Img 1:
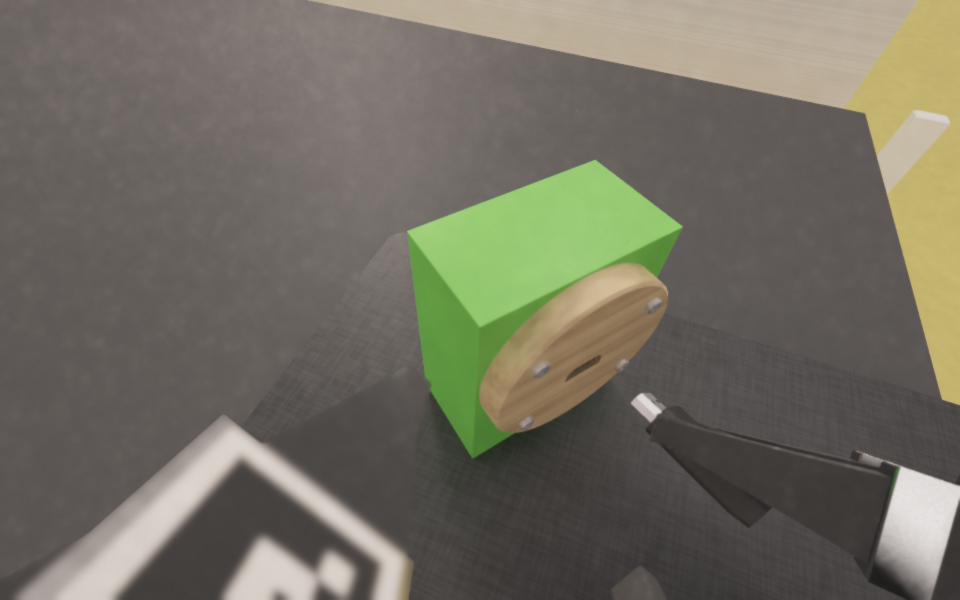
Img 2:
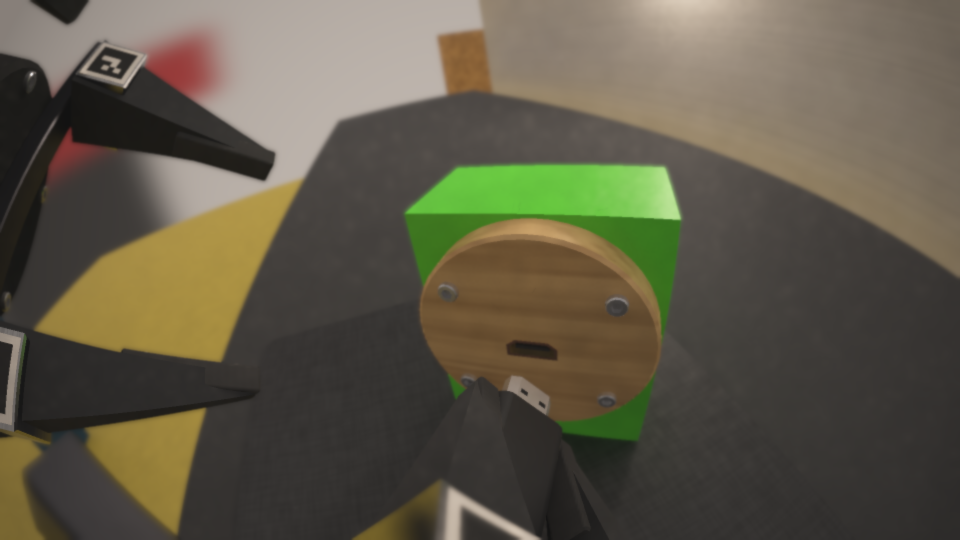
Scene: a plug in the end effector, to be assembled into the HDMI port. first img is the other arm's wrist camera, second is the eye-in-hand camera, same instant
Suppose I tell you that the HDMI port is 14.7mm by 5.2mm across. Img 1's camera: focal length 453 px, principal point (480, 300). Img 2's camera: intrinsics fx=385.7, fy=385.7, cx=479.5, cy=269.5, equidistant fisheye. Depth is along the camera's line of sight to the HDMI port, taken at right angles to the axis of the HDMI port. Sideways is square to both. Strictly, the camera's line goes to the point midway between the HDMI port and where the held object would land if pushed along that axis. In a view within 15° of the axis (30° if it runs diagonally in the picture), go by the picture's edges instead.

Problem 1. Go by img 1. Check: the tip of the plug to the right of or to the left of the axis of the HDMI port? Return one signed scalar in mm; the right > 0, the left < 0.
7.9
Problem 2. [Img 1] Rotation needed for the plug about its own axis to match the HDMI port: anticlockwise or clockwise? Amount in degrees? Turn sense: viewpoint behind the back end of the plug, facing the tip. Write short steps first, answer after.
Across its tip, its midline runs from (636, 401) to (645, 392)
Matched to the HDMI port, that would run from (639, 400) to (642, 393)
So it's rolled about 44° clockwise
=> anticlockwise, 44°
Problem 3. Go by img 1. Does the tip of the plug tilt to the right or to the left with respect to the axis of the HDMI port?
left
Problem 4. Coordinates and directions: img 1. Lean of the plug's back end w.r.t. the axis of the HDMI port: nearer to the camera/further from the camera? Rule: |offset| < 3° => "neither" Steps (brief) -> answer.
If it were straight, the plug would be seen about 80° from end-on
It's seen about 80° from end-on
Its back end leans 80 - 80 = 0°
=> neither
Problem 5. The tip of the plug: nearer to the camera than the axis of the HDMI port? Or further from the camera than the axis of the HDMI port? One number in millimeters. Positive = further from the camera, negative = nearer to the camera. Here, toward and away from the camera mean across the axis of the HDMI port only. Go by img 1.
-2.8
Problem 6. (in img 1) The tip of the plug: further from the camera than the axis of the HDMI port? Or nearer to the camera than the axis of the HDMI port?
nearer
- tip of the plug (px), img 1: (641, 397)
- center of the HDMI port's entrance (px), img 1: (584, 367)
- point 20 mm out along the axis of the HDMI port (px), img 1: (621, 409)
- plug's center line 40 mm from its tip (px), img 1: (746, 496)
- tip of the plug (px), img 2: (530, 390)
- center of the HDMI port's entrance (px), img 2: (531, 349)
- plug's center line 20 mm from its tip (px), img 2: (514, 451)
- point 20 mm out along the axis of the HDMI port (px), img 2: (514, 398)
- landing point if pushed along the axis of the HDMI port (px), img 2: (547, 336)
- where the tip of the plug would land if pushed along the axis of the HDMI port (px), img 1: (599, 351)
